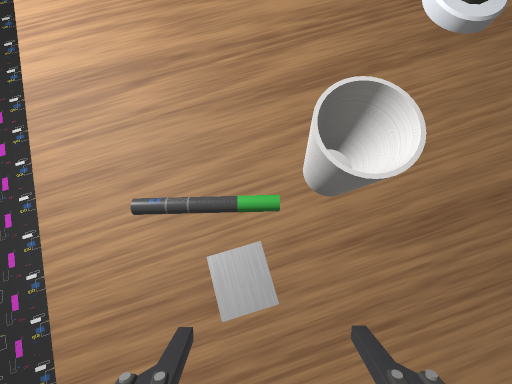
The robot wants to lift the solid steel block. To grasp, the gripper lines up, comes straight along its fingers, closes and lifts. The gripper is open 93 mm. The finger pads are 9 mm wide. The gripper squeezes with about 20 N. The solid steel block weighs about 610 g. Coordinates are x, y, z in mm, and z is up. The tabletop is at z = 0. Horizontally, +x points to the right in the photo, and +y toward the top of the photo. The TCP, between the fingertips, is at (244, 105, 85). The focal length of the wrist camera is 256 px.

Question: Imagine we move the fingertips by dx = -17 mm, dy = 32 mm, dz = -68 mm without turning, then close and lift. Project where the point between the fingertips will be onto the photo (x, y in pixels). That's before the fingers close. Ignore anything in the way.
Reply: (247, 271)

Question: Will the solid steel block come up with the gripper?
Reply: Yes.

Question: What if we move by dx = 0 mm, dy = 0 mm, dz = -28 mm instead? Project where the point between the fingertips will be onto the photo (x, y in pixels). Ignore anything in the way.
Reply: (269, 322)

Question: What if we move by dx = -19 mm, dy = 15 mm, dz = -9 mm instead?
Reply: (241, 302)

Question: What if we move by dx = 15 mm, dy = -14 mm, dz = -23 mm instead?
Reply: (292, 346)

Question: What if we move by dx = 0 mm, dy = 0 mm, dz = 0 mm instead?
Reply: (272, 333)
